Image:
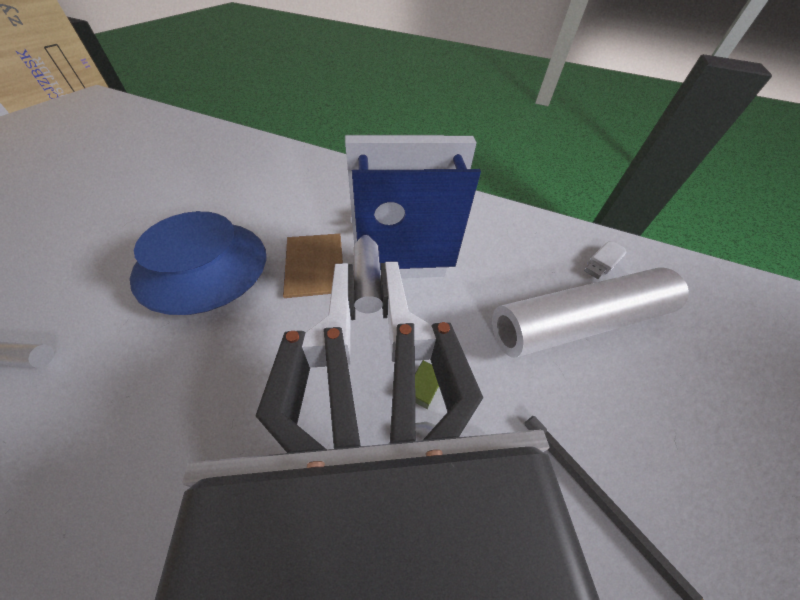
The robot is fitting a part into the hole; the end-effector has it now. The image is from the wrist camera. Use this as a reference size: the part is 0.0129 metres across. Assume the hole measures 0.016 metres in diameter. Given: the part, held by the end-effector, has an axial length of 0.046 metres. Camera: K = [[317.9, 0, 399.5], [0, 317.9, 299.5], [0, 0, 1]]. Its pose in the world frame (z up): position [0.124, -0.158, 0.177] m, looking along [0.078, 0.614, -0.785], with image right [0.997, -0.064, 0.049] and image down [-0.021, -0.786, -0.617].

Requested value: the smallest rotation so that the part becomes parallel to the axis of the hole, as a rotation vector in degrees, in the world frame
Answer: [0, 0, 0]
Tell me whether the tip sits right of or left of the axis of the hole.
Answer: Left
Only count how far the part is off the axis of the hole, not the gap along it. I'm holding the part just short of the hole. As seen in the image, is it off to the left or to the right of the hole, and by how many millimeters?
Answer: To the left, 14.0 mm
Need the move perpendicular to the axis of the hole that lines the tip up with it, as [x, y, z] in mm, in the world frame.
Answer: [13.2, 0.5, 13.8]
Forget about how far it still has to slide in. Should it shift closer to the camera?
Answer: Yes
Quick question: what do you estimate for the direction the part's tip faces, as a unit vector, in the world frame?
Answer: [-0.03, 1.00, 0.00]
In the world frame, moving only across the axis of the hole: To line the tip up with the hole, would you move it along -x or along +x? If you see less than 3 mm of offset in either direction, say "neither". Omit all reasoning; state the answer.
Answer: +x
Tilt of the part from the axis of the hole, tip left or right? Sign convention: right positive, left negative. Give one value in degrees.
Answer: 0
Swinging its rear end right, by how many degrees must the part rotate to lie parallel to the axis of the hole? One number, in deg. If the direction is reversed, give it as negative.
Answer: 0
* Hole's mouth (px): [389, 215]
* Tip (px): [365, 238]
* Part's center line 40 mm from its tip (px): [368, 295]
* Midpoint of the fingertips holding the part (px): [367, 275]
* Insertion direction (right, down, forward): [-0.10, -0.79, 0.61]
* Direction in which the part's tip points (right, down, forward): [-0.10, -0.79, 0.61]
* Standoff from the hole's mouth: 1.4 mm
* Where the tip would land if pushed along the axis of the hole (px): [365, 236]
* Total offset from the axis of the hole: 19.1 mm
